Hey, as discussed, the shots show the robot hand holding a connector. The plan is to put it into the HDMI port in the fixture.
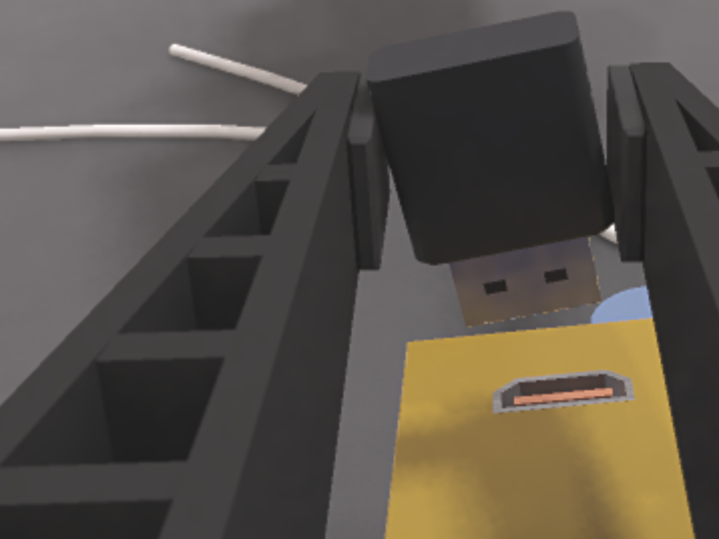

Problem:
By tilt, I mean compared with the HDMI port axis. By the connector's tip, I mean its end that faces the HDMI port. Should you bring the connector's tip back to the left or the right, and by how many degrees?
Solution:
The left, 5°

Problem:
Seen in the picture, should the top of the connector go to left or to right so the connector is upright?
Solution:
right

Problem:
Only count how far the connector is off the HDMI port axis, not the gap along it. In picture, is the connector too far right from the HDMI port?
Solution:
No

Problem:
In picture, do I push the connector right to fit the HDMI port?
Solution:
Yes

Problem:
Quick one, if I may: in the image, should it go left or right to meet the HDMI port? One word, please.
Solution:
right

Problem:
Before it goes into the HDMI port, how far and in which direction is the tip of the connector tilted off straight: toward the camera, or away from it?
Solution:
3° away from the camera

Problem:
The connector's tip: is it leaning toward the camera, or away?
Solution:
away

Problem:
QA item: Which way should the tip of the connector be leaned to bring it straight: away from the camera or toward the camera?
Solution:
The tip should be leaned 3° toward the camera.

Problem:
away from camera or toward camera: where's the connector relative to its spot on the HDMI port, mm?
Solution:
toward camera, 8.3 mm

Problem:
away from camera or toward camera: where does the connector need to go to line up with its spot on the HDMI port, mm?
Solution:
away from camera, 8.3 mm

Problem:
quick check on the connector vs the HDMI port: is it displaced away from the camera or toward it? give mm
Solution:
toward the camera, 8.3 mm
